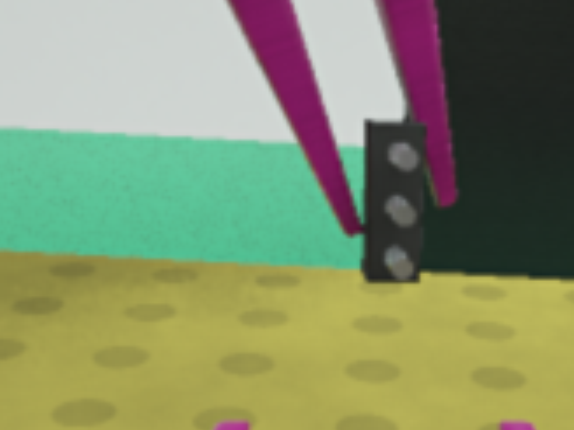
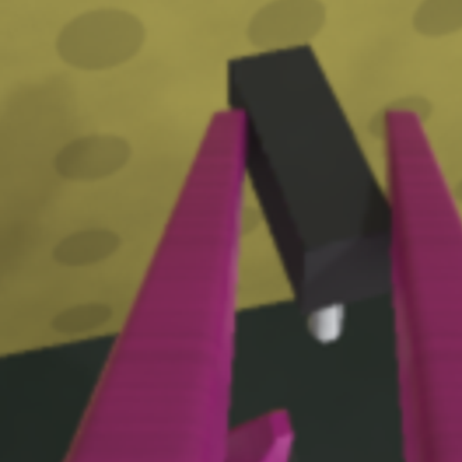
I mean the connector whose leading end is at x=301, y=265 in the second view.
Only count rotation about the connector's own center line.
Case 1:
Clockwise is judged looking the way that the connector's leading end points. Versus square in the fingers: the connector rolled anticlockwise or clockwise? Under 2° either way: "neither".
Anticlockwise

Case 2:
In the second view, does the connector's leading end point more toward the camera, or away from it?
Away

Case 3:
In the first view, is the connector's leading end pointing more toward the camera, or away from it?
Toward
